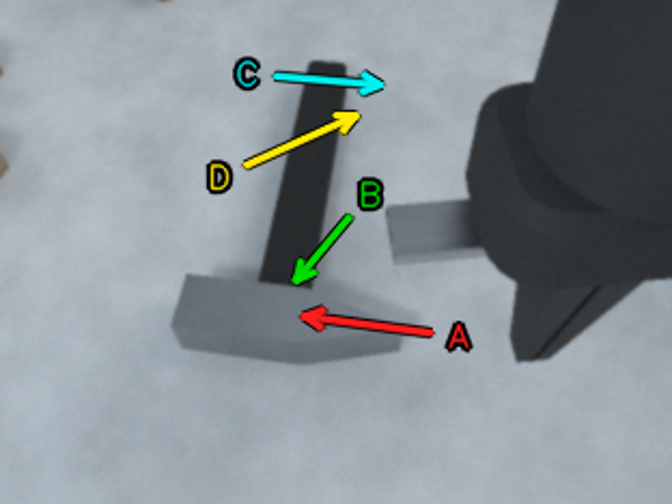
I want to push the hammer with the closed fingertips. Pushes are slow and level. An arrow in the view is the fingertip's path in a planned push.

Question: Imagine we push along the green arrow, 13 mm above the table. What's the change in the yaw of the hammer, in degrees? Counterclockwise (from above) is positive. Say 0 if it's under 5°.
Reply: 15
